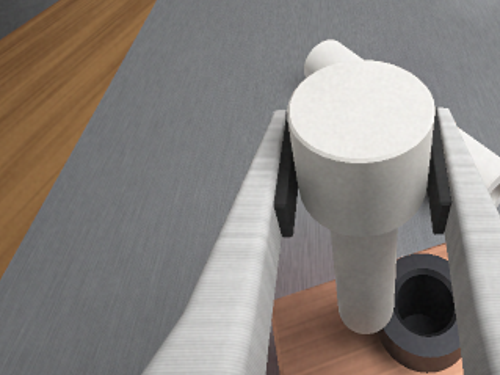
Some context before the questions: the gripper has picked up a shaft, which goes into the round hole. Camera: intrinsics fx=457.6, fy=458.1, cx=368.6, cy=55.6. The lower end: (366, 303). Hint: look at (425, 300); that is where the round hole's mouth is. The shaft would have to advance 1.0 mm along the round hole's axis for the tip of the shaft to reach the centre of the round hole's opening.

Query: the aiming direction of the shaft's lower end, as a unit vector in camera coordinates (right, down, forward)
[0.01, 0.80, 0.60]
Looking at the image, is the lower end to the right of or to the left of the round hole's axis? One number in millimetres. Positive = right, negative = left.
-16.9
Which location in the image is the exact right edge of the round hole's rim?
(454, 303)
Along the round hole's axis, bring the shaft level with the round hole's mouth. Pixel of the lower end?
(366, 305)
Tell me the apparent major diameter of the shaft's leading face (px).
58 px
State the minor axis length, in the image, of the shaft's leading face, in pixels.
55 px
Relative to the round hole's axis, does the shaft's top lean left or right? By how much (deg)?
0 degrees
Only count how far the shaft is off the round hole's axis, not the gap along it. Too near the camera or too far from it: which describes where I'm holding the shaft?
Too near the camera.
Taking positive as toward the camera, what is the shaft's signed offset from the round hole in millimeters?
+3.1 mm
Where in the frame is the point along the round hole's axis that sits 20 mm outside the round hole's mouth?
(430, 263)
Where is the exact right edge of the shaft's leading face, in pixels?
(393, 306)
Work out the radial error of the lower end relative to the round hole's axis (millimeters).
17.1 mm
